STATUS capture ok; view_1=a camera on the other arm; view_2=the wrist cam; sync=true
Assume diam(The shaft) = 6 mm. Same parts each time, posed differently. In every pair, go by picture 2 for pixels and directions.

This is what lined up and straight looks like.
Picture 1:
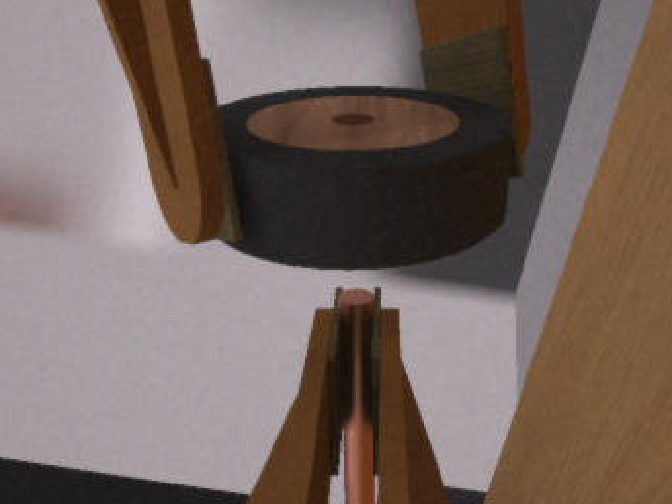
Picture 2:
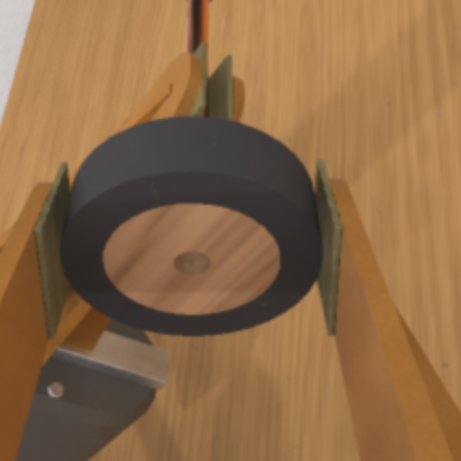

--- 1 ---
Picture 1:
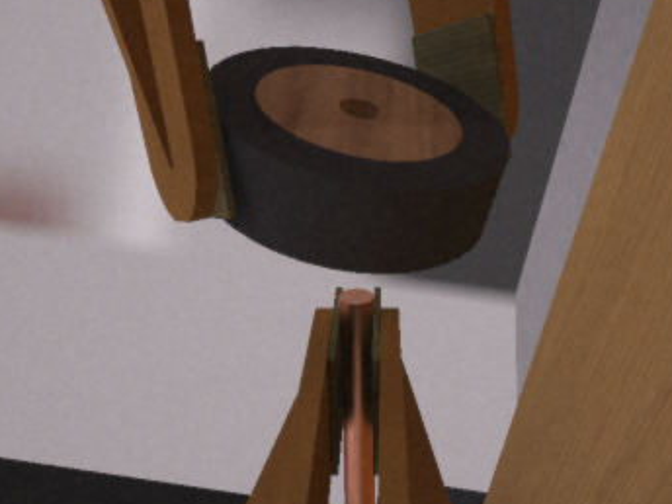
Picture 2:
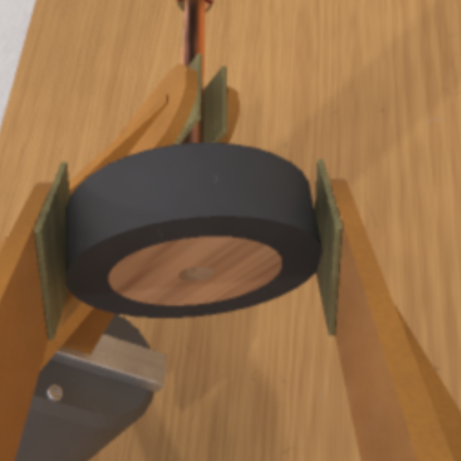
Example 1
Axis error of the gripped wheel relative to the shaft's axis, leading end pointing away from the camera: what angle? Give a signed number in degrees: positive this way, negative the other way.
-15

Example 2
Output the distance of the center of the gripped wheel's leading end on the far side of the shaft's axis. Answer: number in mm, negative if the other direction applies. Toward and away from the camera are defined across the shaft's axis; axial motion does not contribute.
-4.8
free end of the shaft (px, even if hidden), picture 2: (190, 158)
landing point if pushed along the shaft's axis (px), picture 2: (191, 143)
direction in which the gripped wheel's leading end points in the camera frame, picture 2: [-0.11, -0.82, 0.56]

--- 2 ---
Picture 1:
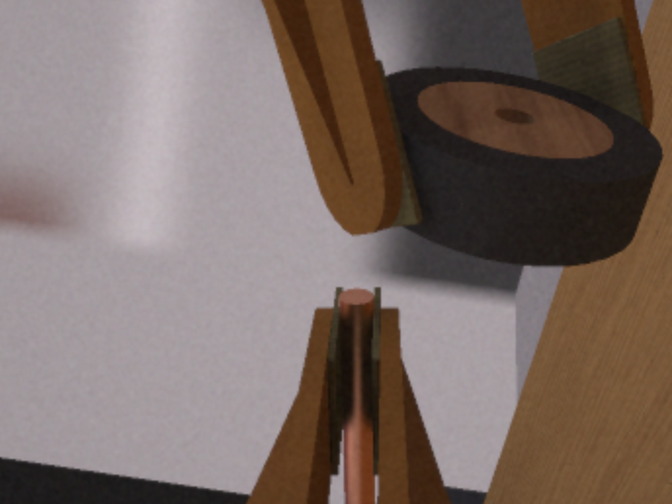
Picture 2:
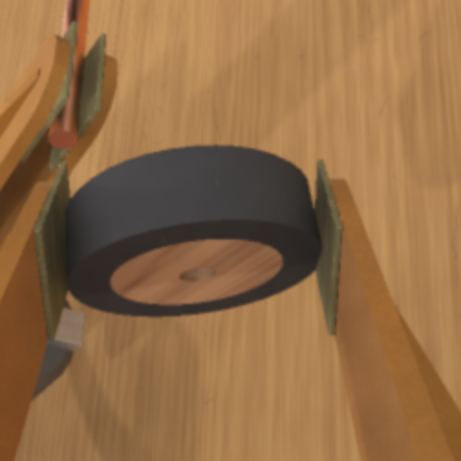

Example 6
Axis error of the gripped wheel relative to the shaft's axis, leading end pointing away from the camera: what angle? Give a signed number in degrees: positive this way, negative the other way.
-10

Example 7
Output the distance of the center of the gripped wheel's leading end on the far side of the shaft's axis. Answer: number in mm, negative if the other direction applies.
1.7
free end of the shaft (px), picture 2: (62, 139)
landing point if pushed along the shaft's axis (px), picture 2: (186, 148)
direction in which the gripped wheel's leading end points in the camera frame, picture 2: [-0.13, -0.83, 0.54]

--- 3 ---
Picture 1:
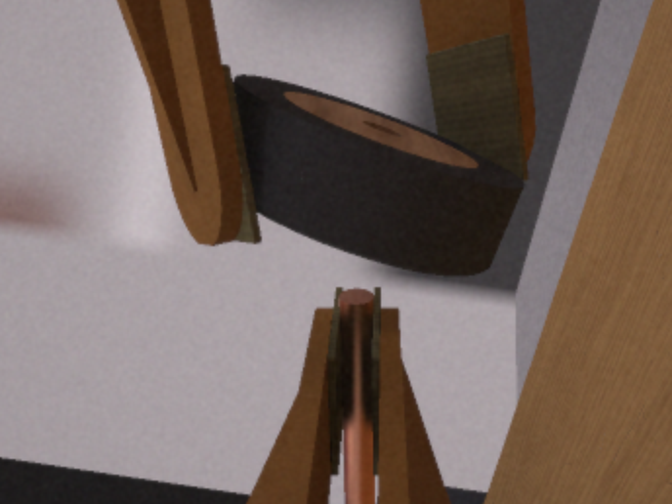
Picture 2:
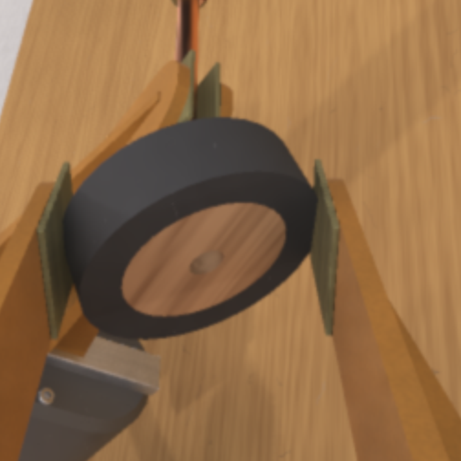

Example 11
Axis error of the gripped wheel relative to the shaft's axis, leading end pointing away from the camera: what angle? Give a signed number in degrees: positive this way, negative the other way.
-3

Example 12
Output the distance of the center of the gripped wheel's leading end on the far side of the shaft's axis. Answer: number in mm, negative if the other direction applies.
-1.3
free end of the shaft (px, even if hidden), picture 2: (182, 157)
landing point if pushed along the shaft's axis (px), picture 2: (182, 153)
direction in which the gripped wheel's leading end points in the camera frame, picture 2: [-0.37, -0.66, 0.66]

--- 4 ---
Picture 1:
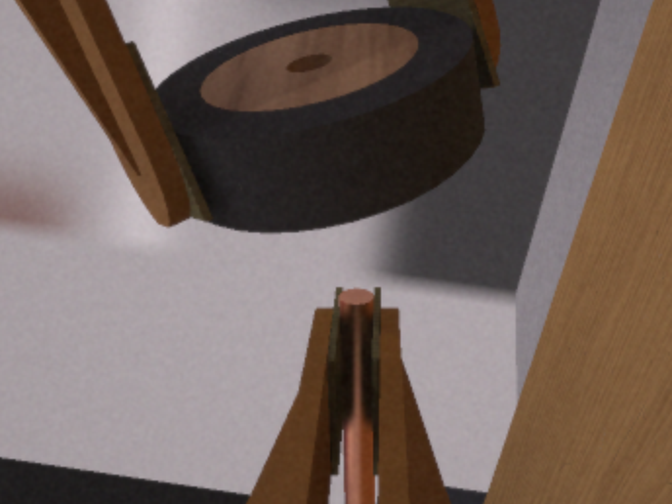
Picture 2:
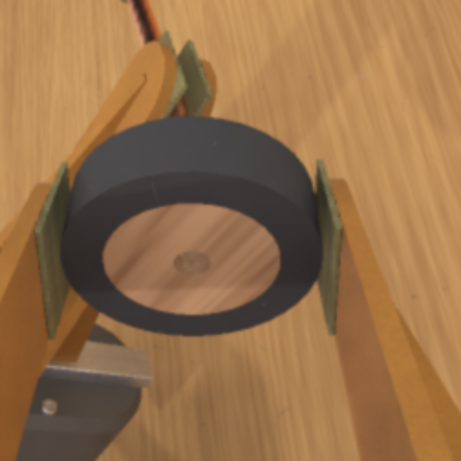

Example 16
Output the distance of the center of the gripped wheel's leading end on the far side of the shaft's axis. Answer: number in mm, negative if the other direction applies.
-2.4
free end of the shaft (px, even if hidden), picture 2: (181, 128)
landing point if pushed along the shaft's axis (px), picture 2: (168, 124)
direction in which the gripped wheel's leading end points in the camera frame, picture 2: [-0.01, -0.65, 0.76]

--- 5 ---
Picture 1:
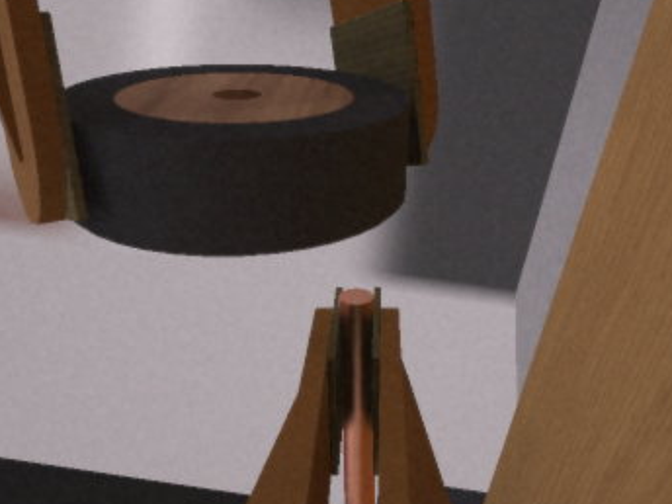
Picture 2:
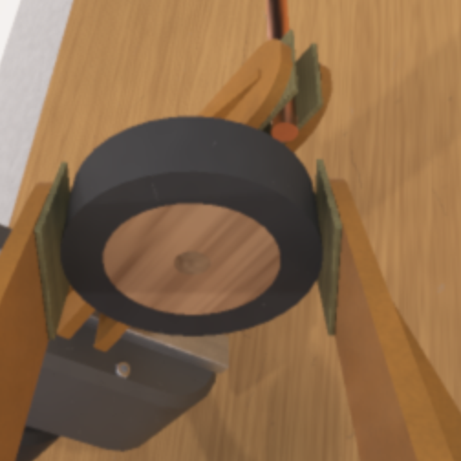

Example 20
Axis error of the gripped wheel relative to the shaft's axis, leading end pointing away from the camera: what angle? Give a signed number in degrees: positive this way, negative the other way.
0

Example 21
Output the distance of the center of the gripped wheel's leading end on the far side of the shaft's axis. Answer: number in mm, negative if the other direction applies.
-0.6
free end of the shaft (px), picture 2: (284, 132)
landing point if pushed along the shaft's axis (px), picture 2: (198, 130)
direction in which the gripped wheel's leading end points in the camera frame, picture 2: [-0.01, -0.65, 0.76]
